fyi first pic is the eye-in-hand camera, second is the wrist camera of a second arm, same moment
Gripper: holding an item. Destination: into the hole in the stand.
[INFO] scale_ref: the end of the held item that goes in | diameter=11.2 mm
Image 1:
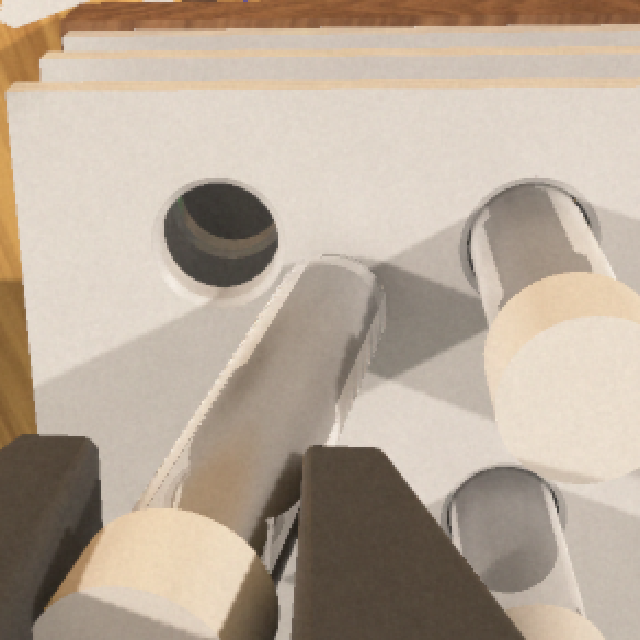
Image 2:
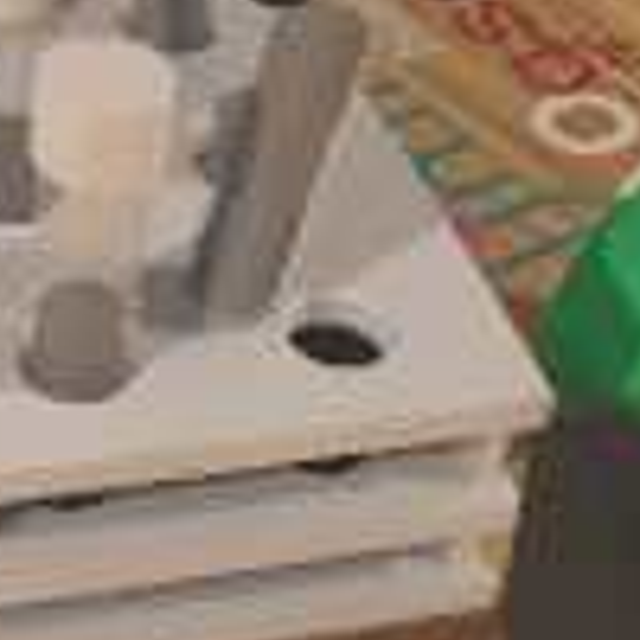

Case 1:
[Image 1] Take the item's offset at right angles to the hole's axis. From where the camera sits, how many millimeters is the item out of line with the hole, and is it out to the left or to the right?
12.1 mm, to the right

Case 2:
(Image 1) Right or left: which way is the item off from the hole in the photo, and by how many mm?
Right, 12.1 mm

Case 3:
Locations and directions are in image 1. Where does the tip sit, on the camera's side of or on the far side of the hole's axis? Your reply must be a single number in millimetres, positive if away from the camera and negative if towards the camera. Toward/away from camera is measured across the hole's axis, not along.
4.2

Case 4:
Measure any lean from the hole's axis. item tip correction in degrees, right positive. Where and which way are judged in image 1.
-10

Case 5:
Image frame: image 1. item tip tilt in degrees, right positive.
10
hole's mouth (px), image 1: (218, 244)
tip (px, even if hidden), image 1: (332, 305)
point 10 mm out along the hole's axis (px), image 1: (209, 278)
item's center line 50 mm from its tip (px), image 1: (202, 552)
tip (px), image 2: (226, 298)
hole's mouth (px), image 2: (339, 327)
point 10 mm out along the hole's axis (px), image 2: (353, 256)
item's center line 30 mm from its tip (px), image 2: (306, 72)
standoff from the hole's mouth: 1.0 mm
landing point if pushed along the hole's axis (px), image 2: (225, 305)
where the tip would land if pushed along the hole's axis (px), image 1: (333, 301)
